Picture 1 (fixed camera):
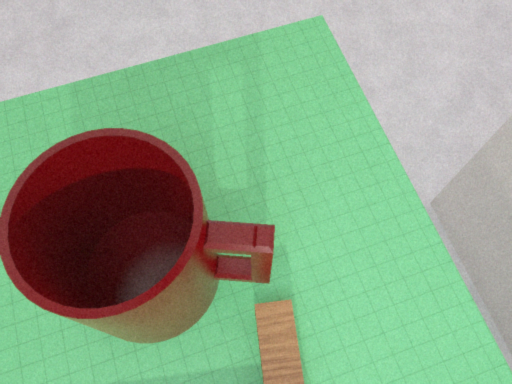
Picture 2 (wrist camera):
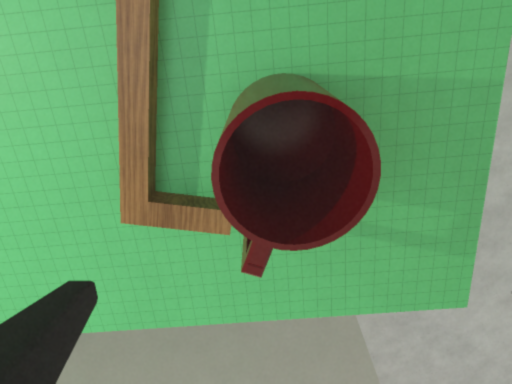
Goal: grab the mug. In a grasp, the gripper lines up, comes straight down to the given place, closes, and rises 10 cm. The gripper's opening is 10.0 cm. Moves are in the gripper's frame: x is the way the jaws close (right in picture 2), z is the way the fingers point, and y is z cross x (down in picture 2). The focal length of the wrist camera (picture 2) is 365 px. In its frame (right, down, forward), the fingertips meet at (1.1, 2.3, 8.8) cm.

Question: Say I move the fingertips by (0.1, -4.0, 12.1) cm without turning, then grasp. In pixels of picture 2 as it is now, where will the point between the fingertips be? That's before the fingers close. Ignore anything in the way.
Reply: (281, 72)

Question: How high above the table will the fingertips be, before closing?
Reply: 5.2 cm

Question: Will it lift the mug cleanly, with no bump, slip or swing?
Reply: No.

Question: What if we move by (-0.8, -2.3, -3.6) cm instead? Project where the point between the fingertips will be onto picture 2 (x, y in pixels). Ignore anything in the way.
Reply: (281, 315)

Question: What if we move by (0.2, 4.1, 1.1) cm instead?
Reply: (301, 373)

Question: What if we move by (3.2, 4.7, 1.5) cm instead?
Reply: (393, 375)
